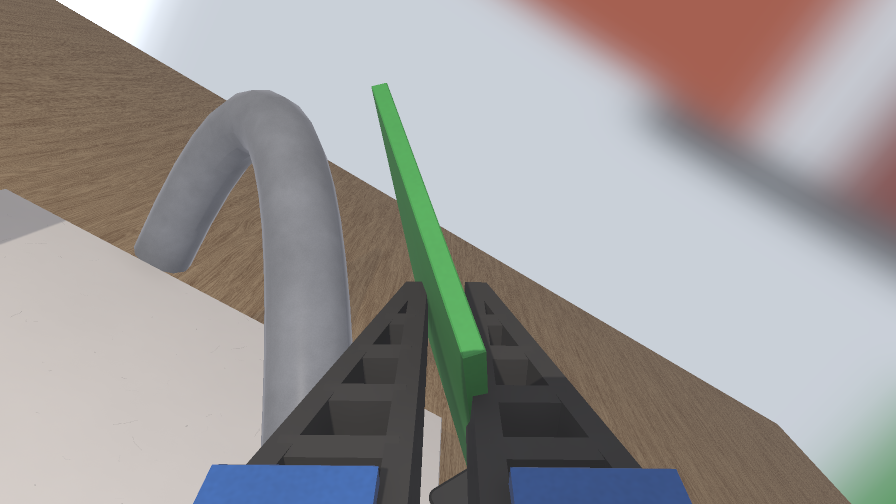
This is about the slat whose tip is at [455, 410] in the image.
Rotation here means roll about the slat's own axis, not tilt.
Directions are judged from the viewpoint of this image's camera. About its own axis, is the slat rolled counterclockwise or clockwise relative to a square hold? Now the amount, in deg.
17° counterclockwise
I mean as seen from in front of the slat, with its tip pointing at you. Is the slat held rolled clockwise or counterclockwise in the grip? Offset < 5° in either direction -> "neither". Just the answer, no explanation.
clockwise
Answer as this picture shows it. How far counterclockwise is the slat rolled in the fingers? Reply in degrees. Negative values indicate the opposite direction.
17
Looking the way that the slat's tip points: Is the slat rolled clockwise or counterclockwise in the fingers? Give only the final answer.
counterclockwise
